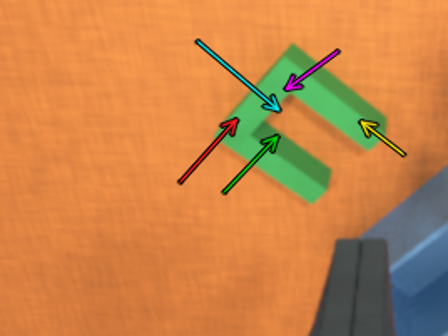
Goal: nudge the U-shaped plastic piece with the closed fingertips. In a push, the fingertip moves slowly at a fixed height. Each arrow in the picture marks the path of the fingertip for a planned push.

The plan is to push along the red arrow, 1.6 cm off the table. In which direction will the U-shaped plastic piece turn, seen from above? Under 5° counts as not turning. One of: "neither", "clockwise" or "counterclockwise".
clockwise
